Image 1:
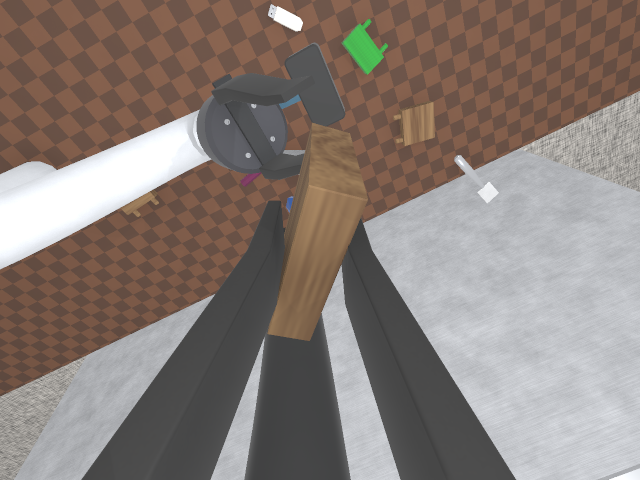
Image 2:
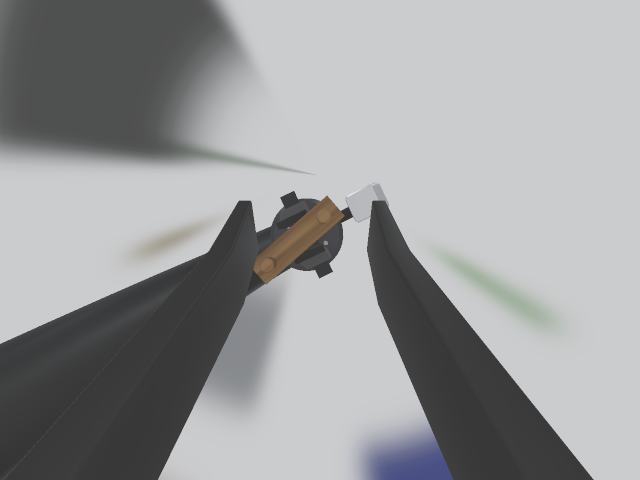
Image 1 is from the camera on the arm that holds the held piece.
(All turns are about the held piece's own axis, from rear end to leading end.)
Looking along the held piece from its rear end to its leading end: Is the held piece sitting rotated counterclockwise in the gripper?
no
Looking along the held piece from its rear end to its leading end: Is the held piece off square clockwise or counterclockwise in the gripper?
clockwise
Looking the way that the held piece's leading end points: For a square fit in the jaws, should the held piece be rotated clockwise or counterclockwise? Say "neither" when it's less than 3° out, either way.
counterclockwise
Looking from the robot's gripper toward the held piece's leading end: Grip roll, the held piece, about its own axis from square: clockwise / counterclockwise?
clockwise
